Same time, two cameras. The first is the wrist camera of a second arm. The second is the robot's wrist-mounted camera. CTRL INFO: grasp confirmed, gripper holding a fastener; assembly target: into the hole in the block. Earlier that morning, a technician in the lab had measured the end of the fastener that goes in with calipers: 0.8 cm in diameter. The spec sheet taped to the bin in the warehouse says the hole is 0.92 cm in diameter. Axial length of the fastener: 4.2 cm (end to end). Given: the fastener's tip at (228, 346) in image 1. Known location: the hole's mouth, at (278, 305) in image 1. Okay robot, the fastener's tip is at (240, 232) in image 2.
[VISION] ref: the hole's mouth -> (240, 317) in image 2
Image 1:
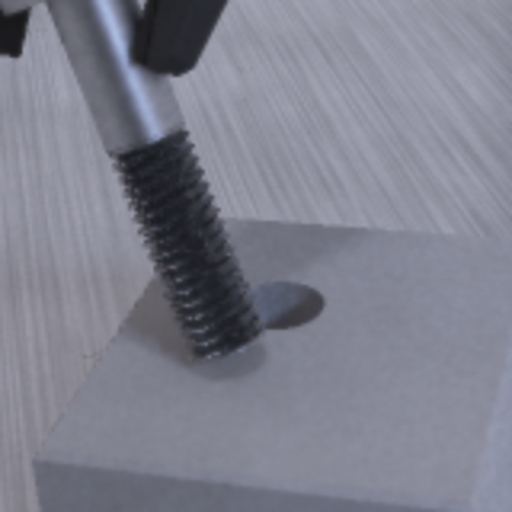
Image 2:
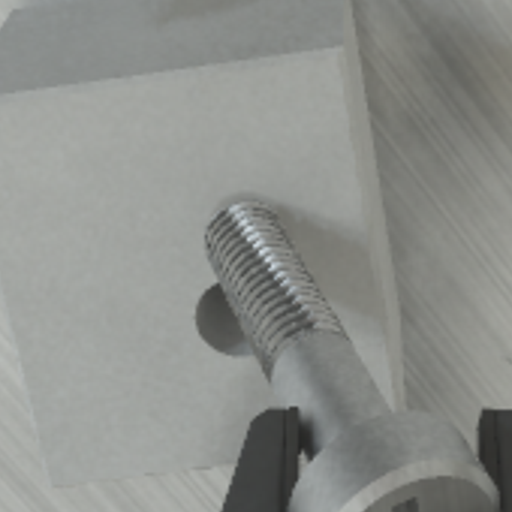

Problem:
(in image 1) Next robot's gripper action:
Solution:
Swing the fastener's back end 16.3 degrees right and 15.5 degrees to the near side, pivoting on its tip. Shift the fastener 5.1 mm right and 9.3 mm to the far side. Then guide it straight in.
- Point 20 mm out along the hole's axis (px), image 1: (265, 121)
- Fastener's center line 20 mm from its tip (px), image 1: (150, 149)
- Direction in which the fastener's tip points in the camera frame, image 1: [0.35, 0.91, 0.19]
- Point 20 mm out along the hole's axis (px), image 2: (223, 444)
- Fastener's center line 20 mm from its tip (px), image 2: (309, 360)
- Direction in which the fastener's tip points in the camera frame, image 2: [-0.37, -0.36, 0.86]
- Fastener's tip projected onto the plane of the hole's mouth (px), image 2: (241, 224)
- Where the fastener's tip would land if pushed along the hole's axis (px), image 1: (229, 360)
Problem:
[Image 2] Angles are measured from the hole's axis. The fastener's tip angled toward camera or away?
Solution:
toward
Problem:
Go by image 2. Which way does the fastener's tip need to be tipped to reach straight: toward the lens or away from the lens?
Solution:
Away from the lens, by 3.0°.
